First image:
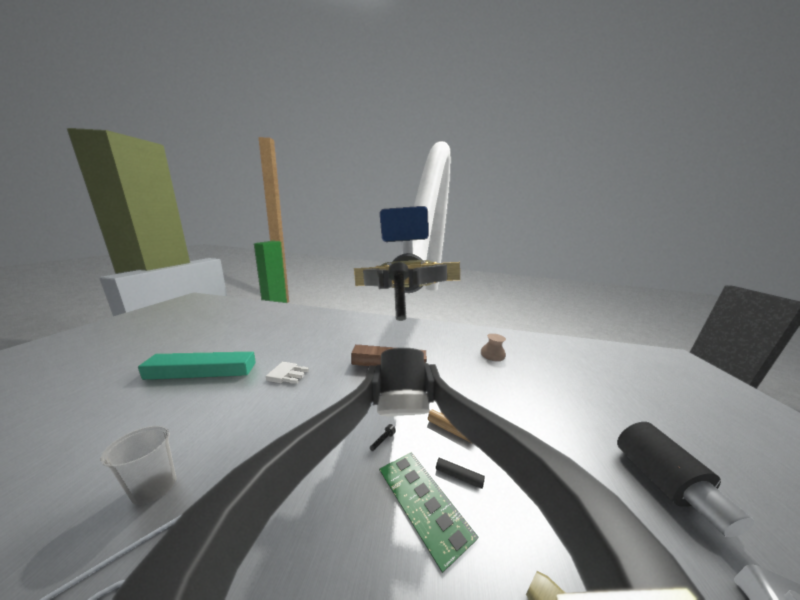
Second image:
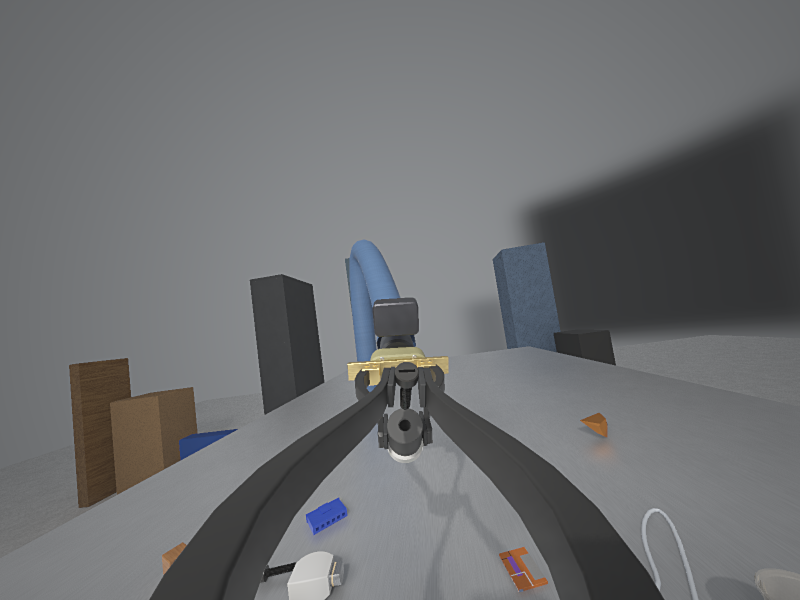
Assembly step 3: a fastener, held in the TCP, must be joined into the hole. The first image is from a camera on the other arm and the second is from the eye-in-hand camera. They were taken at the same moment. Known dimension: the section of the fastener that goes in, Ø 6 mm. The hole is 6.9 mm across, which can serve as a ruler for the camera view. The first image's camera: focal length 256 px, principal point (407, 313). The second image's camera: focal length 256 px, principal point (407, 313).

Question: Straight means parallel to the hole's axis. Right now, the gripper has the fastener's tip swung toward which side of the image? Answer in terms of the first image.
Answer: Right
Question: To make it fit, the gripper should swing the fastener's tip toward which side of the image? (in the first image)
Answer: Left
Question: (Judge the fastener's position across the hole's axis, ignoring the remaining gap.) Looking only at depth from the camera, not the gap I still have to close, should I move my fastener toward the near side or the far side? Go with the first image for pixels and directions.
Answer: Toward the far side.
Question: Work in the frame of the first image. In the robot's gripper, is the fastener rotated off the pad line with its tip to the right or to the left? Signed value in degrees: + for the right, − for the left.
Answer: 1.9
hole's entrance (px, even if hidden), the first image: (402, 353)
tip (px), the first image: (401, 318)
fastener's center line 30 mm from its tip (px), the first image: (398, 271)
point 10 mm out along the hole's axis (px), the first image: (402, 335)
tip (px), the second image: (405, 405)
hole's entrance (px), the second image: (404, 424)
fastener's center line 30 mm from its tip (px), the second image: (406, 374)
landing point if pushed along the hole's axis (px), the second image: (405, 419)
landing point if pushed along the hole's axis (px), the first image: (401, 351)
